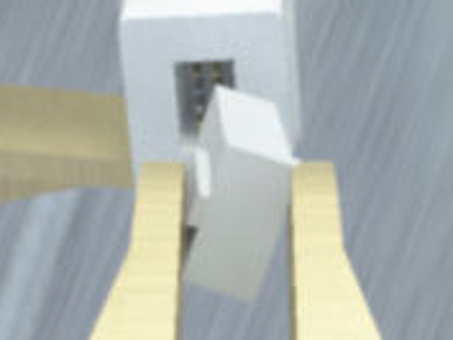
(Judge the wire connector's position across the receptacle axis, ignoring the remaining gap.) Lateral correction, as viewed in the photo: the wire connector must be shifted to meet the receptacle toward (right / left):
Left

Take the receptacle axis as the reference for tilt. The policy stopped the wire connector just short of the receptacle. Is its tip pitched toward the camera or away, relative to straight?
Its tip is pitched away from the camera.

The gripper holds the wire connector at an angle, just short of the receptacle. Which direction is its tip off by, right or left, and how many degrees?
Left, 4.3 degrees

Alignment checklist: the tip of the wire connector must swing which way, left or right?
right

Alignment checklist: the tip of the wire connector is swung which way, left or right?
left

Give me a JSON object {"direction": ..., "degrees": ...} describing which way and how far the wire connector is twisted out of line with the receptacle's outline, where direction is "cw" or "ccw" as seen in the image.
{"direction": "cw", "degrees": 23.6}

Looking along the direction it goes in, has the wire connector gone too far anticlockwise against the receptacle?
No

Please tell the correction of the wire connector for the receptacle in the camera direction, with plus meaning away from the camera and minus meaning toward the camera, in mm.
+1 mm

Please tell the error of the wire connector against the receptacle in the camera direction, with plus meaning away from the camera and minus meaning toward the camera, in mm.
-1 mm

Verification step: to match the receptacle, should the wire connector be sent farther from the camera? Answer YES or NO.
YES

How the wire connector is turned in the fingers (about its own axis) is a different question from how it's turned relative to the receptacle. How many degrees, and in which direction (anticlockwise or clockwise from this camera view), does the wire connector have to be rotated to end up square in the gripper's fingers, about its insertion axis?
18.7°, anticlockwise
